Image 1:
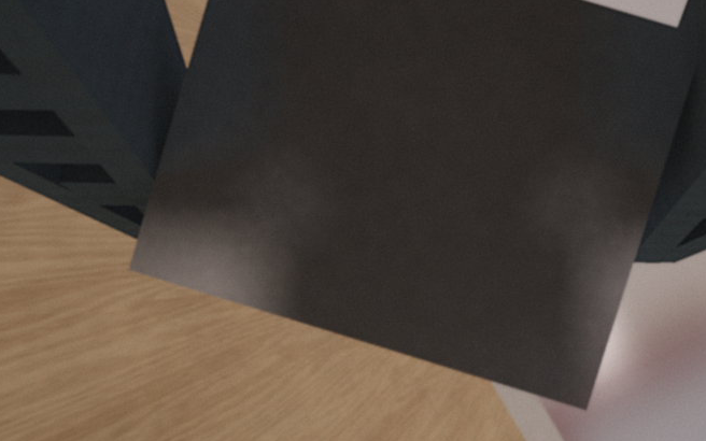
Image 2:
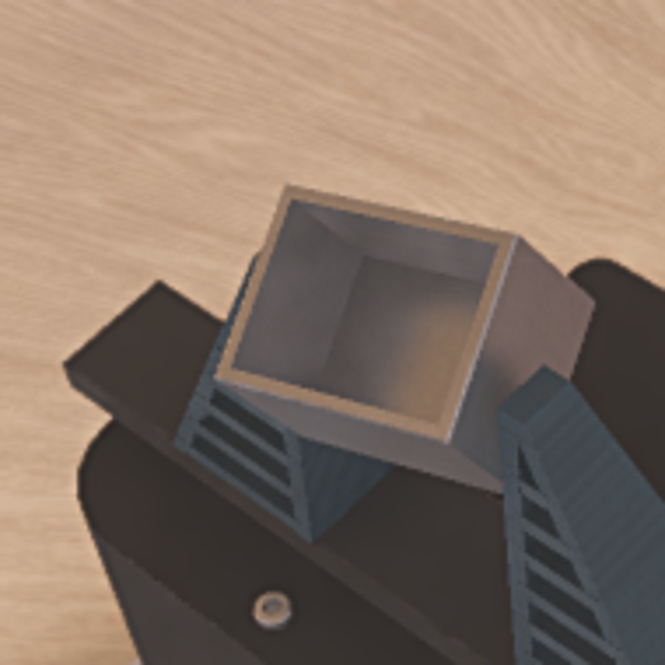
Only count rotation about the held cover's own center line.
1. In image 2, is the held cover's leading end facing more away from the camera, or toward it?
toward

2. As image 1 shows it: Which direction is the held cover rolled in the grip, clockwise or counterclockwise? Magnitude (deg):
clockwise, 16 degrees
